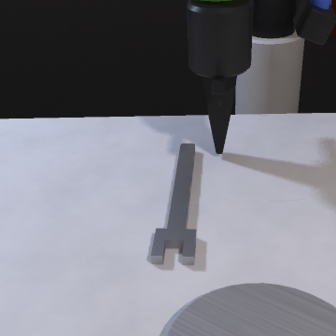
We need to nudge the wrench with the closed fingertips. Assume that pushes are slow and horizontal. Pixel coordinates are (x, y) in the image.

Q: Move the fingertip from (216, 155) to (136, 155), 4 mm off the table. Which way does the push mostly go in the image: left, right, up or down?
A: left

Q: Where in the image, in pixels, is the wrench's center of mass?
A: (180, 200)

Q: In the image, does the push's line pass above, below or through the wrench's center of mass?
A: Above it

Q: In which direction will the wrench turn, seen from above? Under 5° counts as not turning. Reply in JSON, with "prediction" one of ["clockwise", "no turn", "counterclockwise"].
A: {"prediction": "counterclockwise"}
